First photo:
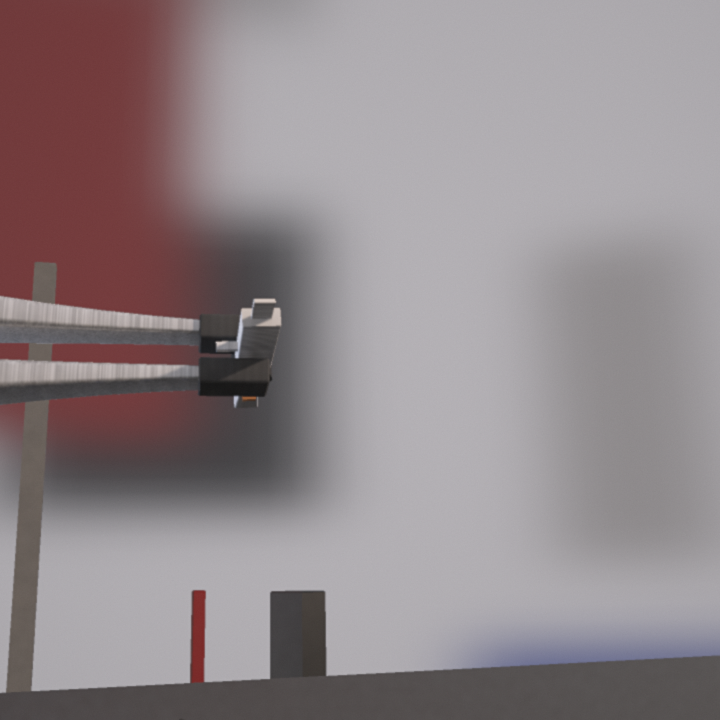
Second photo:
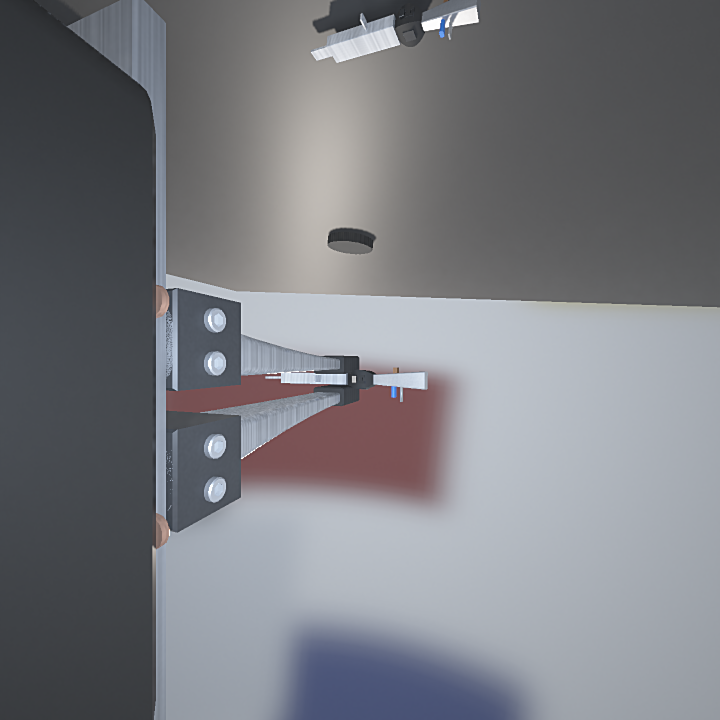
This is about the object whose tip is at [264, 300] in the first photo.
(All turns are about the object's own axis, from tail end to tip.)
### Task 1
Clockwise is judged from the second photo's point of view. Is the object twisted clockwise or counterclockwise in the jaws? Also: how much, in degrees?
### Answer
3 degrees clockwise
